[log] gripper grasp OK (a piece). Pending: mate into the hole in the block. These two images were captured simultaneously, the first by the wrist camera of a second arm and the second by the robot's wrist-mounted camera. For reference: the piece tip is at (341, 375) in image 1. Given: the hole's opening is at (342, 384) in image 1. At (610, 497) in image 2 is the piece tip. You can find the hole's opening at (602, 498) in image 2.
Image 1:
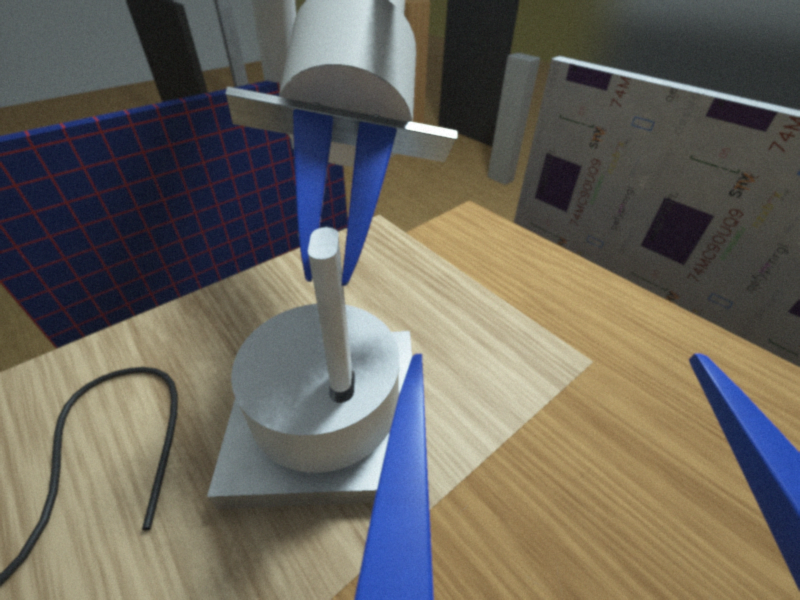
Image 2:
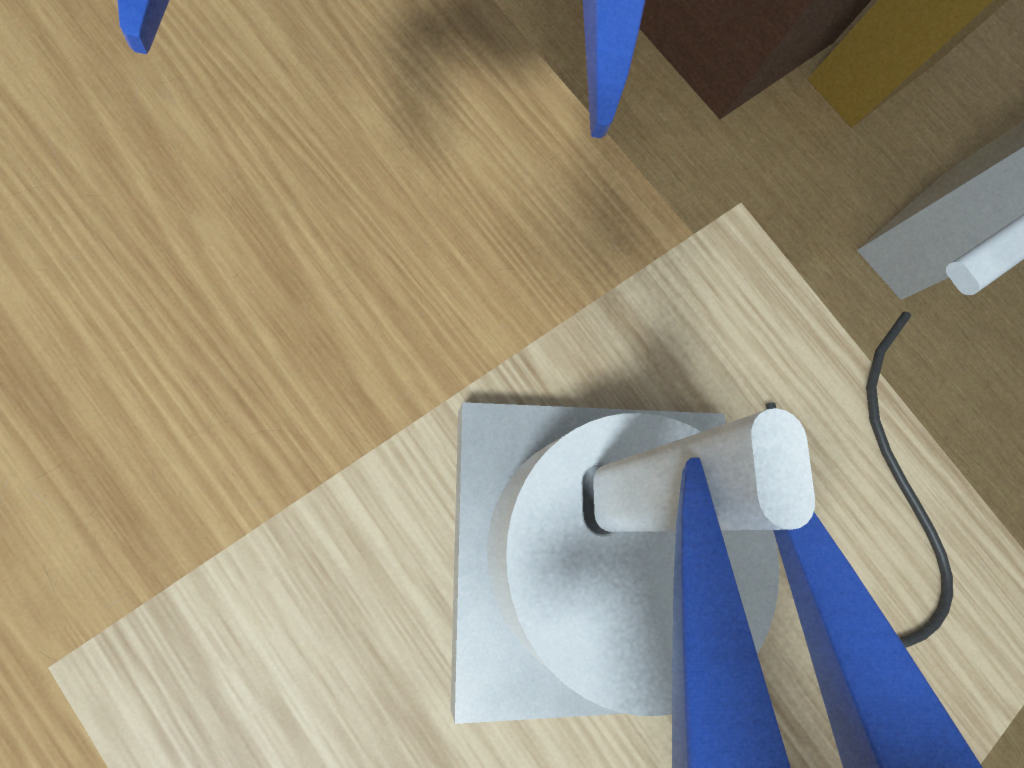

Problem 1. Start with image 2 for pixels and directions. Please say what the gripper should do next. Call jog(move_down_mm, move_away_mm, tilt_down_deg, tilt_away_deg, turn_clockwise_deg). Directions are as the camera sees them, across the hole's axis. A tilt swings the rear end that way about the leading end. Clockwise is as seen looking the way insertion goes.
jog(-0.1, 0.0, 0, 0, 0)
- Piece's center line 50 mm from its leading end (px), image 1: (334, 321)
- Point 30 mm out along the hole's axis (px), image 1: (338, 355)
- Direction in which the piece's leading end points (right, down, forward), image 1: [-0.02, 0.73, 0.68]
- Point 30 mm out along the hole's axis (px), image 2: (630, 493)
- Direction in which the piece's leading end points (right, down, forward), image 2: [-0.19, 0.25, 0.95]
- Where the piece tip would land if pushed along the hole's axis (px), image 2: (602, 499)
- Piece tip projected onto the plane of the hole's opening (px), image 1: (342, 384)
